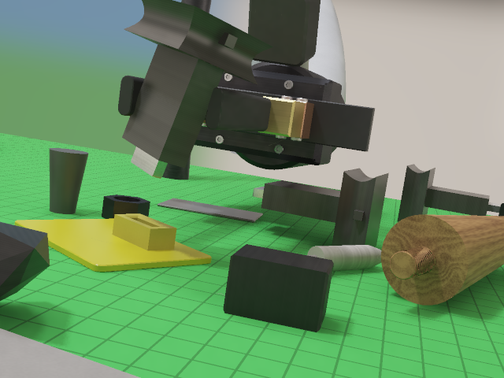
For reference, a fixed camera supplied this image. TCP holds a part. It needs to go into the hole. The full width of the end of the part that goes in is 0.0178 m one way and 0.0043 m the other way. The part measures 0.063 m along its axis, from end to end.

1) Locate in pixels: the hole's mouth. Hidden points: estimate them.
[145, 220]
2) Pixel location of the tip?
[145, 170]
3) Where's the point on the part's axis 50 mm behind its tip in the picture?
[192, 50]
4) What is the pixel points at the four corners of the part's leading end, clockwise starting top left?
[131, 162], [139, 164], [160, 178], [151, 176]
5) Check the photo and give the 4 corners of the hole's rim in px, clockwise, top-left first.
[126, 215], [137, 215], [164, 226], [152, 226]
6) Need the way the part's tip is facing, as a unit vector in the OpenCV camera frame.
[-0.38, 0.92, 0.12]
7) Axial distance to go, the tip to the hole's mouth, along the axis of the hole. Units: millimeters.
20.6 mm
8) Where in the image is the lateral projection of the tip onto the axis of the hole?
[151, 170]
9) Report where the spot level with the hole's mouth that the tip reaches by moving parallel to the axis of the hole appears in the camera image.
[139, 221]
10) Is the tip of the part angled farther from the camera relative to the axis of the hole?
Yes
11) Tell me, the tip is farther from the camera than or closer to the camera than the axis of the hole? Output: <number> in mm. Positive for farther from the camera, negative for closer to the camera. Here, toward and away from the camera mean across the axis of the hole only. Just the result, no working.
-3.1
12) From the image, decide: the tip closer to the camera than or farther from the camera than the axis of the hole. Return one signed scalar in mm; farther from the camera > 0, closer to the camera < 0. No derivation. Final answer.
-3.1
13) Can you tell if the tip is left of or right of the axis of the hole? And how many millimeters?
Left, 2.3 mm
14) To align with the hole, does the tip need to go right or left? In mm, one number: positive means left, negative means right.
-2.3
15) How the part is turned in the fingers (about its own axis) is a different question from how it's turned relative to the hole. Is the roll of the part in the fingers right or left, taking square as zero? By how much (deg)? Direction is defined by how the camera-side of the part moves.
Left, 30 degrees
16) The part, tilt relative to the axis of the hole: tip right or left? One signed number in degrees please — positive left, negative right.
14
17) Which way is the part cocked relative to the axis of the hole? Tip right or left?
Left
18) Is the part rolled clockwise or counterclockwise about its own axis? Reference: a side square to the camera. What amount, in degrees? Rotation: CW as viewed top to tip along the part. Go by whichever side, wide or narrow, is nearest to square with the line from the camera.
Counterclockwise, 34 degrees
